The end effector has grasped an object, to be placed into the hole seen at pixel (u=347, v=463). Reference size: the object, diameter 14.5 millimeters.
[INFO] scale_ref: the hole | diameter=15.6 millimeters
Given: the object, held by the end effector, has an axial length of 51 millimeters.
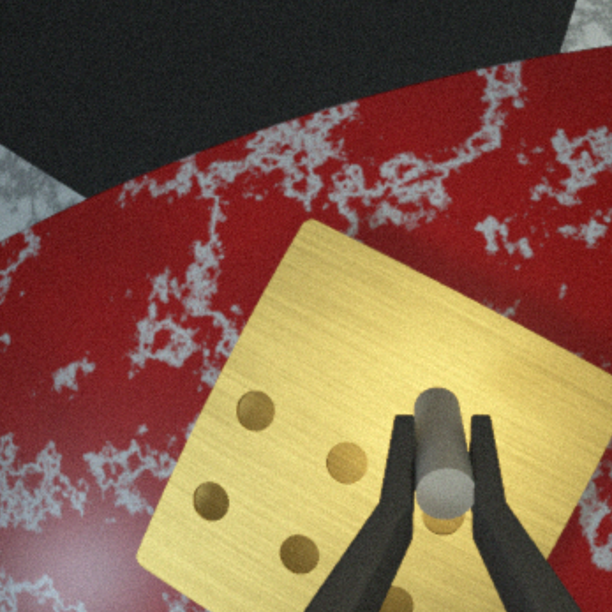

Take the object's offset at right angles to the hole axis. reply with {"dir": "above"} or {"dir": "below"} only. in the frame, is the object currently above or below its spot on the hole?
{"dir": "above"}
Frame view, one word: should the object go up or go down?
down
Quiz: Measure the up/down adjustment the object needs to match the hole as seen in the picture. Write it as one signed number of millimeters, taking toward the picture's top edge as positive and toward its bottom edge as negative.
-20.0 mm
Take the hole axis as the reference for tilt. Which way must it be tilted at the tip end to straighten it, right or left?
right
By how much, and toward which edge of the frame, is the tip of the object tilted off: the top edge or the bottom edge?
24° toward the top edge
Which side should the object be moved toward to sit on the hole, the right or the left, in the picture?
left
